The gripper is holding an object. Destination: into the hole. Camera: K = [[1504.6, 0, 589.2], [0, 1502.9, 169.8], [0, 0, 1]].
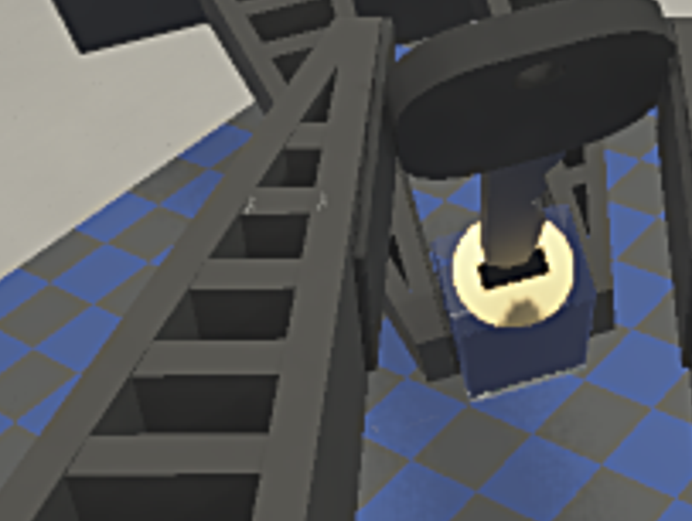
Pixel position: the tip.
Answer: [513, 253]
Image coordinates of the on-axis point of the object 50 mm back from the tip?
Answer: [533, 39]
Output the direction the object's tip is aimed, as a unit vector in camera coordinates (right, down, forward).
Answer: [-0.08, 0.35, 0.93]
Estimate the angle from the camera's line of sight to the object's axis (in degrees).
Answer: 17.4°
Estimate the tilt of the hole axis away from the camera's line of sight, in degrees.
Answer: 16.2°
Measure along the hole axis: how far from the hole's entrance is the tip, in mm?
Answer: 6.5 mm
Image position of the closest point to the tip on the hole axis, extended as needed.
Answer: [512, 250]
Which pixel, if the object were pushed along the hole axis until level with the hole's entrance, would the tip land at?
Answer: [514, 271]
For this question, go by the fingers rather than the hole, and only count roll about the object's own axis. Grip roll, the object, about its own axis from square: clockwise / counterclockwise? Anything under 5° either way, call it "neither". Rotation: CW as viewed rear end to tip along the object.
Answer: counterclockwise
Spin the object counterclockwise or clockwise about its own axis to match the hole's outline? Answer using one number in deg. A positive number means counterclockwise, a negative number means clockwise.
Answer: -0.8
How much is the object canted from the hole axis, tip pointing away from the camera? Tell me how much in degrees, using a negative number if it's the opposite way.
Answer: -0.6
